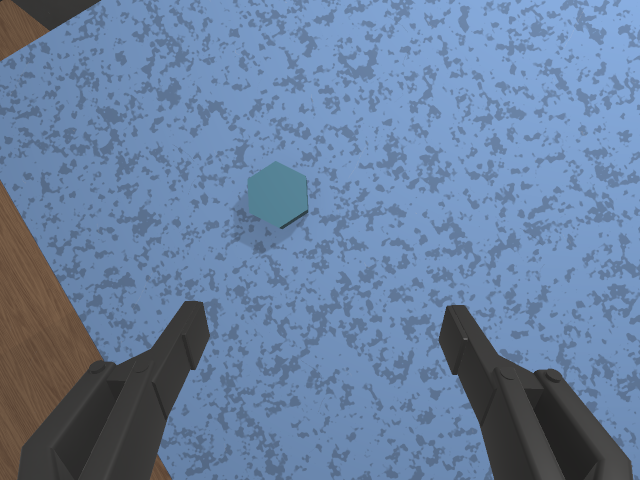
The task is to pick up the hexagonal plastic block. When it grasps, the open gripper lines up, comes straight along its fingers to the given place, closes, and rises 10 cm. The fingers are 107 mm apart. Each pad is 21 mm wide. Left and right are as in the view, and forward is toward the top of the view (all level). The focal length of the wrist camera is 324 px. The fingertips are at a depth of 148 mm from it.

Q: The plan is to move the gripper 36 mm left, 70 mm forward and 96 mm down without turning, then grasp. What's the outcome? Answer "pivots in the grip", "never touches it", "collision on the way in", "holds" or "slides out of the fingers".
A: holds

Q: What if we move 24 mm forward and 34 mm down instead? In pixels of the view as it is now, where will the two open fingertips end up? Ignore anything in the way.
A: [229, 263] and [419, 266]

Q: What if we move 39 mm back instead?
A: [206, 405] and [442, 410]

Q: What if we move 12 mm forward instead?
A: [207, 292] and [441, 296]

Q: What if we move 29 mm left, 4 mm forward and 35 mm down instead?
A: [177, 297] and [366, 300]
